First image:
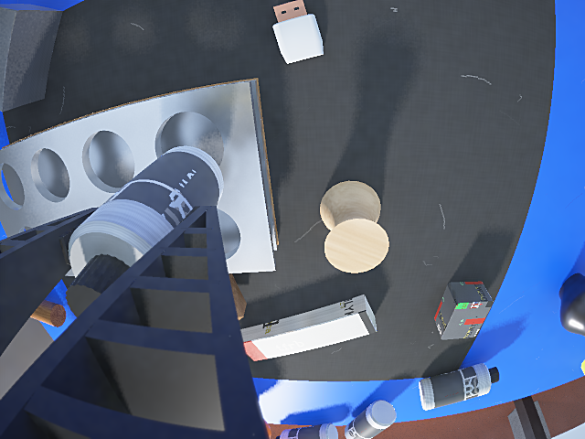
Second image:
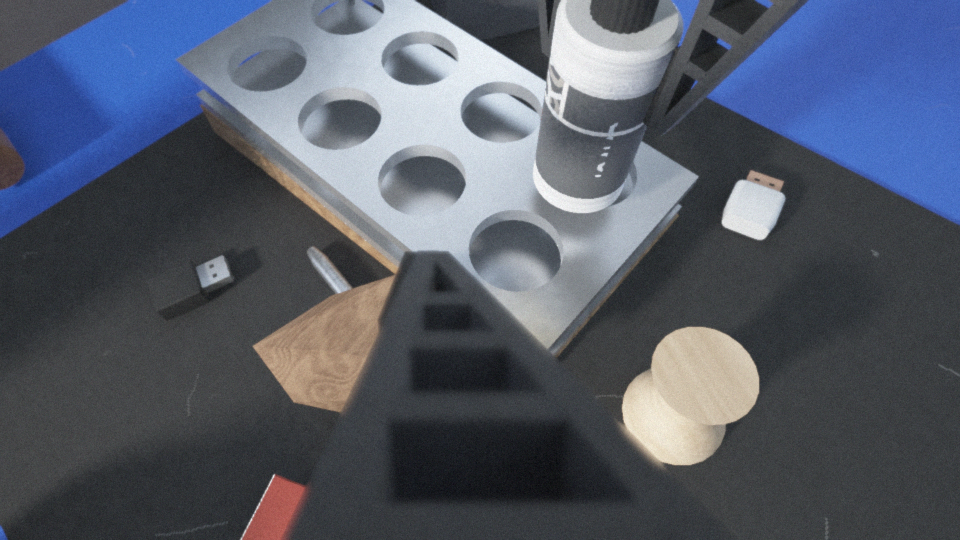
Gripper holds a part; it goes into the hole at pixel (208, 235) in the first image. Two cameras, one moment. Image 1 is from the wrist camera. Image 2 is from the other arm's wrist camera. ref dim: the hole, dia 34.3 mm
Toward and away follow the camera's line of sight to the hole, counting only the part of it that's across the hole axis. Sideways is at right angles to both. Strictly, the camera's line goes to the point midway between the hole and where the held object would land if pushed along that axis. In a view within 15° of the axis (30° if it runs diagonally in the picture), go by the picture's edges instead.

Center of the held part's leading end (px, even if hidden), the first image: (189, 180)
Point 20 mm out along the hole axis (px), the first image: (198, 258)
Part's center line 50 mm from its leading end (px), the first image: (142, 240)
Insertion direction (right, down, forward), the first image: [0.00, -0.48, 0.88]
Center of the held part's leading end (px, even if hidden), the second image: (577, 178)
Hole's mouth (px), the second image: (516, 249)
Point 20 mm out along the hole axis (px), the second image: (520, 218)
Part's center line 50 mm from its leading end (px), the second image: (605, 71)
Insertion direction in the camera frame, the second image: [-0.01, 0.46, 0.89]
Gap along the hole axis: 8.2 mm
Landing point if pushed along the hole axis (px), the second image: (573, 192)
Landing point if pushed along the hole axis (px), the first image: (194, 174)

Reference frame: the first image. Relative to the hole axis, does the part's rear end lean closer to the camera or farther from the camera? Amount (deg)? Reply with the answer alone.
0°

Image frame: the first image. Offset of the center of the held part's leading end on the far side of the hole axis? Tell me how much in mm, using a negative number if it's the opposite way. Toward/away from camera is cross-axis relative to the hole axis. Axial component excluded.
-26.2

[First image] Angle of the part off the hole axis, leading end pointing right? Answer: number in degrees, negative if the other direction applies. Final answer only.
0
